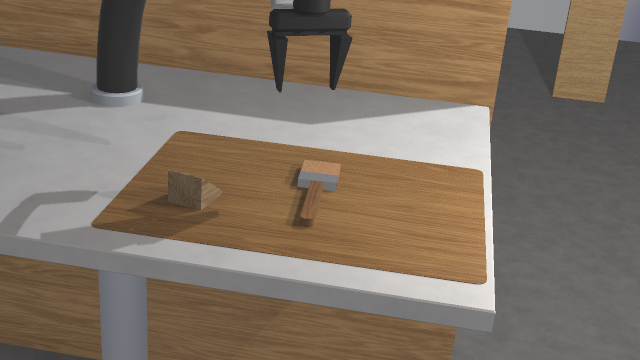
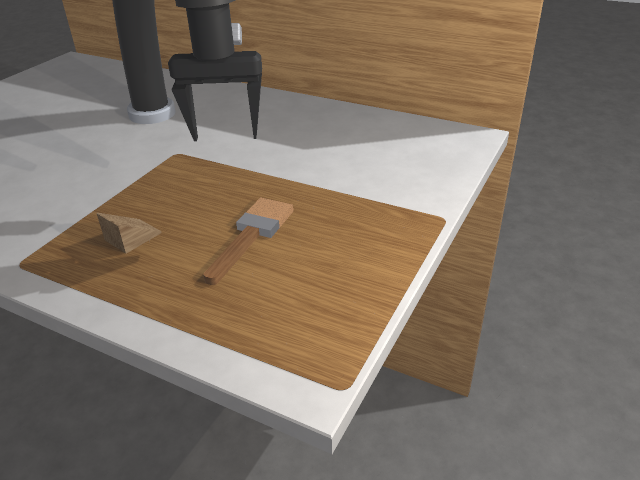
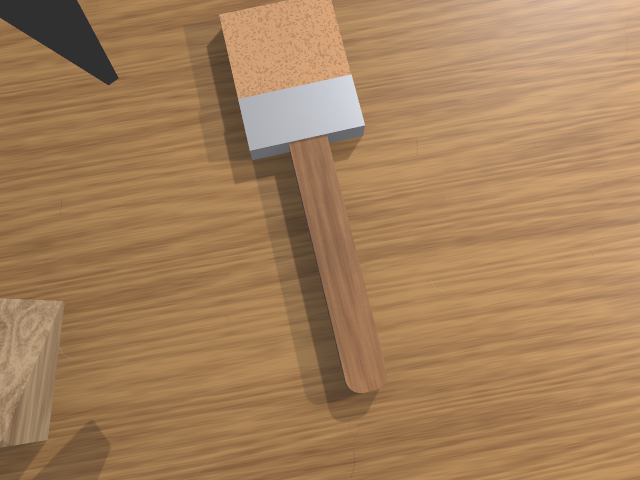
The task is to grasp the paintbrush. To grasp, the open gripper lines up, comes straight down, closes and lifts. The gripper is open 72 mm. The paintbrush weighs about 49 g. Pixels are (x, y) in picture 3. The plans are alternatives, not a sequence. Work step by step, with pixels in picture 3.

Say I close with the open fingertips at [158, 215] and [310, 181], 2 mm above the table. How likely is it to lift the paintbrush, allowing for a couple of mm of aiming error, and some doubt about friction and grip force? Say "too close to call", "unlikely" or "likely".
Way in: a finger hits the paintbrush at [307, 164].
Answer: unlikely

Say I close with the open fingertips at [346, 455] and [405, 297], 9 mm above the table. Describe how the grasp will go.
Way in: clear.
The fingers overlap it by 3 mm from their tips.
They meet a corner or a slope.
That's too steep for friction to hold.
Answer: It slips out as the fingers close.

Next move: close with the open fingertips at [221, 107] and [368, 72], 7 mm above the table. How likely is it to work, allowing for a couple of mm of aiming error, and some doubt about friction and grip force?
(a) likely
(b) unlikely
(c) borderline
Way in: clear.
The fingers overlap it by 6 mm from their tips.
Width at the pads: 53 mm
Once gripped, the pads press on it head-on.
Weight: about 49 g
Center of mass: [307, 143], 27 mm horizontally from the middle of where it's gripped
The pads can hold that.
Answer: a
